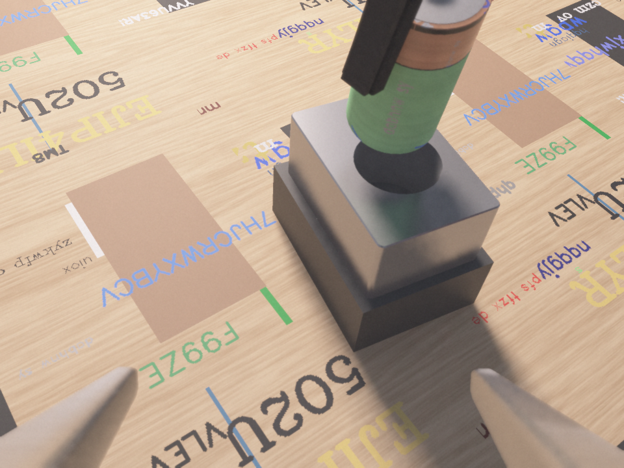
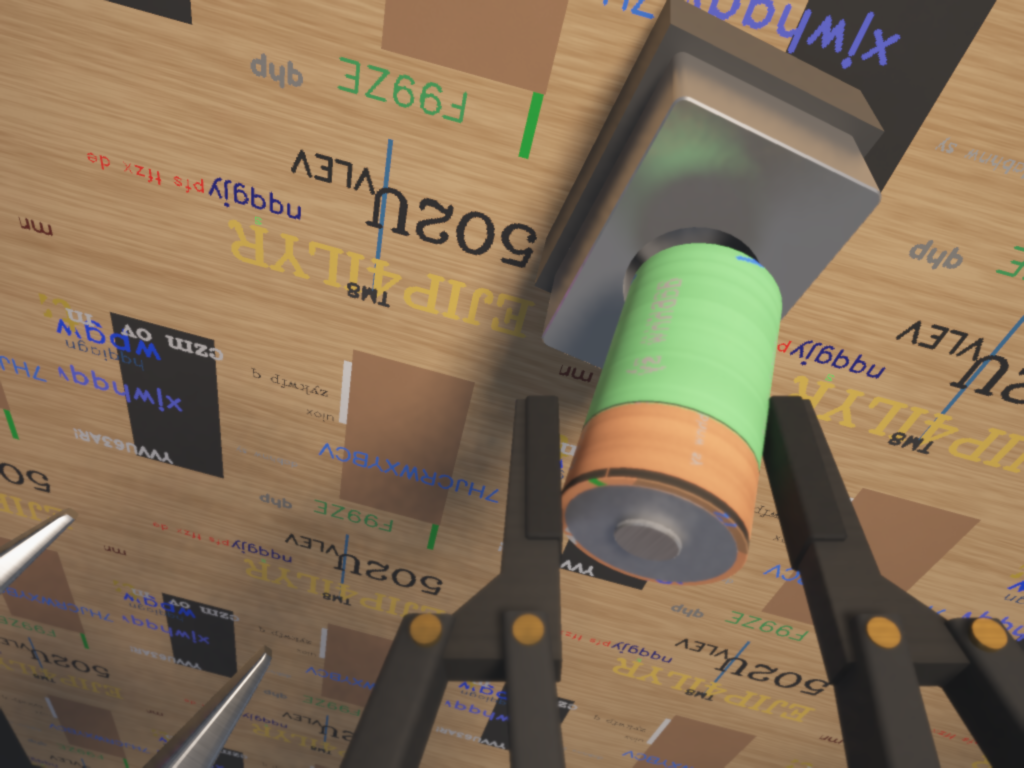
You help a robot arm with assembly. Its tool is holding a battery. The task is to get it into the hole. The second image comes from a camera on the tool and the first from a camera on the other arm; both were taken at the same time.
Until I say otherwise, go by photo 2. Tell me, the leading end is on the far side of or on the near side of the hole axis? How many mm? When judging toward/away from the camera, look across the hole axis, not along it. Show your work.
Photo 2: leading end at (703, 302), hole at (691, 288)
Photo 1: leading end at (391, 115), hole at (398, 160)
Let g be the gap along the axis, d the offset away from photo 2's camera, and s the offset to the right in photo 2
s ≈ 2.4 mm
In photo 2 it looks 3.2 mm out along the axis: 0.54 g + 0.84 d - 0.01 s = 3.2
In photo 1 it looks 15.2 mm out along the axis: 0.73 g - 0.19 d + 0.66 s = 15.2
Solving: g = 16.8 mm, d = -7.0 mm
Answer: near side, 7.0 mm
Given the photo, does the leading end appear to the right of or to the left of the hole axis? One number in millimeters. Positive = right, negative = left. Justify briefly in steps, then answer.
Leading end at (703, 302), hole at (691, 288)
Gap along the axis ≈ 16.9 mm
Pushed straight in, it lands at (700, 263)
Its miss has a component of 10.4 px right
Scale that way ≈ 4.26 px/mm
Offset = 10.4 / 4.26 = 2.4 mm
Answer: +2.4
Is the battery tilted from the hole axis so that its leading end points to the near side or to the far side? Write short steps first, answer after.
If it were straight, the battery would be seen about 34° from end-on
It's seen about 42° from end-on
Its back end leans 42 - 34 = 8° to the far side, so its leading end points to the near side
Answer: near side
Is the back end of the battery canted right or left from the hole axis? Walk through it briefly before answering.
Leading end at (703, 302)
50 mm back along its center line: (660, 485)
If it were straight, that would be at (714, 464)
The difference has a component of 56.4 px left
At about 5.83 px/mm, that's 56.4 / 5.83 = 9.7 mm
Its back end leans asin(9.7 / 50) = 11° that way, so its leading end points right
Answer: left
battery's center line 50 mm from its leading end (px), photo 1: (424, 12)
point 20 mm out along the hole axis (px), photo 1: (407, 120)
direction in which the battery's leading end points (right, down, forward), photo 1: [-0.08, 0.43, 0.90]
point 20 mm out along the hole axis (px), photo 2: (694, 336)
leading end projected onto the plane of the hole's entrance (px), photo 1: (384, 149)
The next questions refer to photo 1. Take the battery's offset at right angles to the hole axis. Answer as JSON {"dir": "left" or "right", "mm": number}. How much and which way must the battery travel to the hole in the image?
{"dir": "right", "mm": 5.9}
